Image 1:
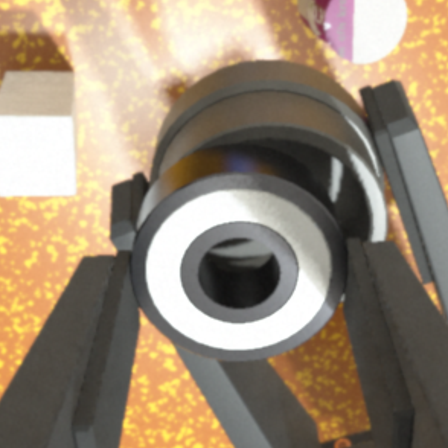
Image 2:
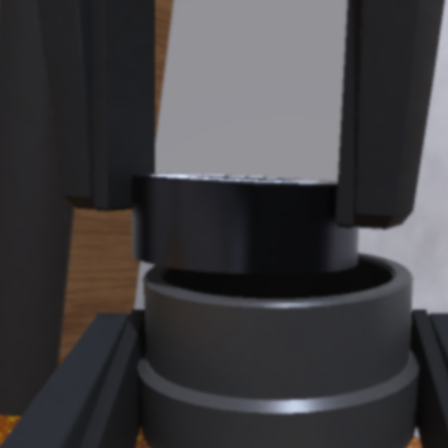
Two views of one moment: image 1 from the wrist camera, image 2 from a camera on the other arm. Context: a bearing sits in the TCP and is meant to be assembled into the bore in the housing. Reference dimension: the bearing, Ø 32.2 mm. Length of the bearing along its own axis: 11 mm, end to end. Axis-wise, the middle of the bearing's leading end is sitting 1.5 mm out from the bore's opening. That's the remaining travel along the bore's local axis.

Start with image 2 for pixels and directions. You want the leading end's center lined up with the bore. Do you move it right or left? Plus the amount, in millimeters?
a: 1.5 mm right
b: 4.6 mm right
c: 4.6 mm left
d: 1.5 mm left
b
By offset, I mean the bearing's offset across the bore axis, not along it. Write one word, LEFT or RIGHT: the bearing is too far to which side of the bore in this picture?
LEFT
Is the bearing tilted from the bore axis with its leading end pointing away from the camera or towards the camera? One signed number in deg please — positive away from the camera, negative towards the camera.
-4
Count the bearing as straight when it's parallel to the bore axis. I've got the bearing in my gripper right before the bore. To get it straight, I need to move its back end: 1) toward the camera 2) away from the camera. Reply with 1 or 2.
1
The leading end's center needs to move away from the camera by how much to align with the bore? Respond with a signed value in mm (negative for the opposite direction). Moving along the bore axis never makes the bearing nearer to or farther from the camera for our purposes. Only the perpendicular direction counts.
-1.9
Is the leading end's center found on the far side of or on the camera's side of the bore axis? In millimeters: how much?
Far side, 1.9 mm
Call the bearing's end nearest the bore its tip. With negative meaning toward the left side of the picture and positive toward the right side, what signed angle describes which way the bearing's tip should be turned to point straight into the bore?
+3°
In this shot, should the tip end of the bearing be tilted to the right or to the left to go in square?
It should be tilted to the right.
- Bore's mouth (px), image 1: (269,233)
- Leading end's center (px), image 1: (238,239)
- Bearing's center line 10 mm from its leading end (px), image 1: (239,270)
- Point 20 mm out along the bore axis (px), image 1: (274,309)
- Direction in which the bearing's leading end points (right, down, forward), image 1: [-0.02, -0.50, 0.86]
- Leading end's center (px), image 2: (245,257)
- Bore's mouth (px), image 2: (278,270)
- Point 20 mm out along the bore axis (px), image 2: (277,124)
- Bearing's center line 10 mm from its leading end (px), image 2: (247,187)
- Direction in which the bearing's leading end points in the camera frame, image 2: [-0.04, 0.97, 0.23]
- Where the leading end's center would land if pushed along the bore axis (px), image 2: (246,267)
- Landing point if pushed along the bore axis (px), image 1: (238,234)
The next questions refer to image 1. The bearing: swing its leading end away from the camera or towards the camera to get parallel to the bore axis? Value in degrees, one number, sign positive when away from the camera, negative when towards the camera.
-5
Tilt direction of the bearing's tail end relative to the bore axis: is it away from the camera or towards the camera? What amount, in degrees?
Towards, 5°
